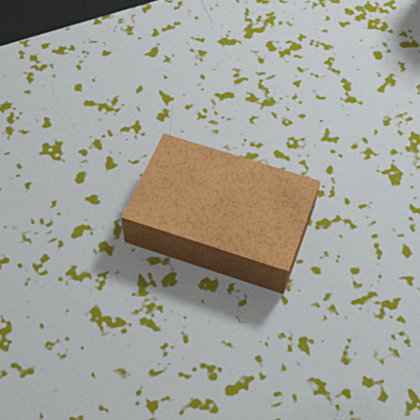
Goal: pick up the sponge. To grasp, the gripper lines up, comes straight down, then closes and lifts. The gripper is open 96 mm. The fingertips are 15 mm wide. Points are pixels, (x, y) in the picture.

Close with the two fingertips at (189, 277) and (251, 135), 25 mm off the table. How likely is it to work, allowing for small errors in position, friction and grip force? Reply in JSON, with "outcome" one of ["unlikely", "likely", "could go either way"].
{"outcome": "could go either way"}
